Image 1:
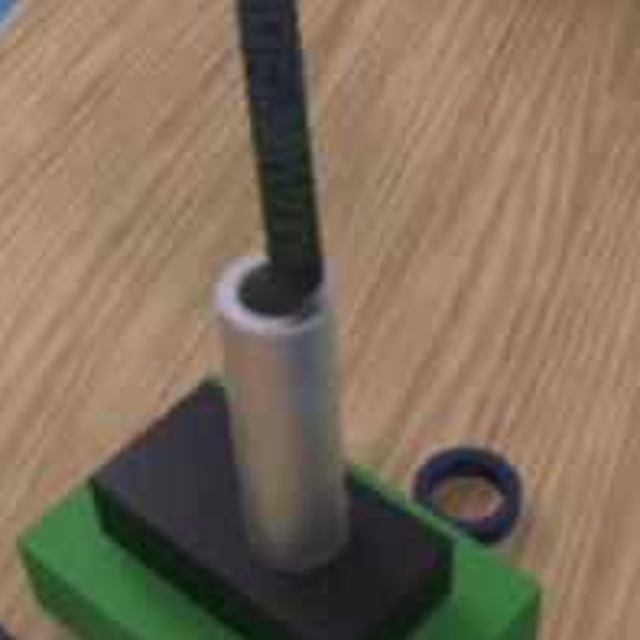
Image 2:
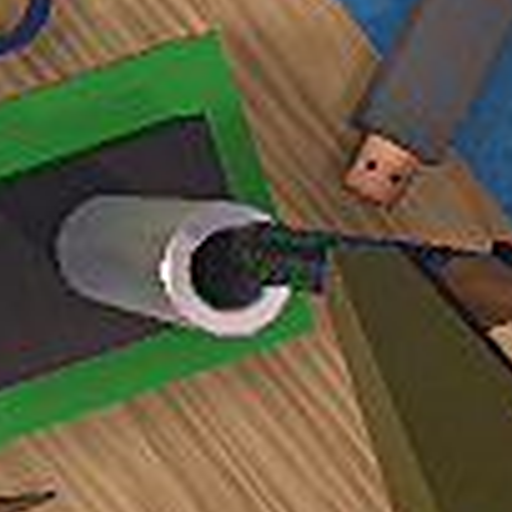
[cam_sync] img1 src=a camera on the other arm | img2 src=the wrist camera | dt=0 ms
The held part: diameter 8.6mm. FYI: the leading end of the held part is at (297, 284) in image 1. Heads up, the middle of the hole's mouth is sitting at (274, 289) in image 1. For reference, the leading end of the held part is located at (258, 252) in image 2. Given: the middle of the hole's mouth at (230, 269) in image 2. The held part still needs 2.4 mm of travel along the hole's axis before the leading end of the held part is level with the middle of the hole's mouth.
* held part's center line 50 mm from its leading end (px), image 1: (265, 1)
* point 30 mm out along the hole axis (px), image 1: (261, 139)
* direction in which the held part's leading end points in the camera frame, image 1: [0.05, 0.75, 0.66]
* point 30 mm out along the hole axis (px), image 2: (313, 283)
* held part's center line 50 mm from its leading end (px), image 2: (388, 275)
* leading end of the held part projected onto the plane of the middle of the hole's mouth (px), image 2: (252, 251)
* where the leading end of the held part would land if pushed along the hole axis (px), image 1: (298, 295)
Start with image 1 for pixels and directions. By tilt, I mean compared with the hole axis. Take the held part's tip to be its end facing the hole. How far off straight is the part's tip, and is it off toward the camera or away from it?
4°, toward the camera
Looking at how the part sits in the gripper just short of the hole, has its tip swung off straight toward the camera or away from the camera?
Its tip has swung 4° toward the camera.
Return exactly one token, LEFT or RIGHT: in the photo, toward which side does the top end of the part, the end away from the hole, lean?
LEFT
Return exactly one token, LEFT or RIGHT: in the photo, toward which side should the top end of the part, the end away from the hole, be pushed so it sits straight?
RIGHT
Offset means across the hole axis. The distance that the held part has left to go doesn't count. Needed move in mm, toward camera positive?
-2 mm
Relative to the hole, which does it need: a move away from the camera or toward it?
away
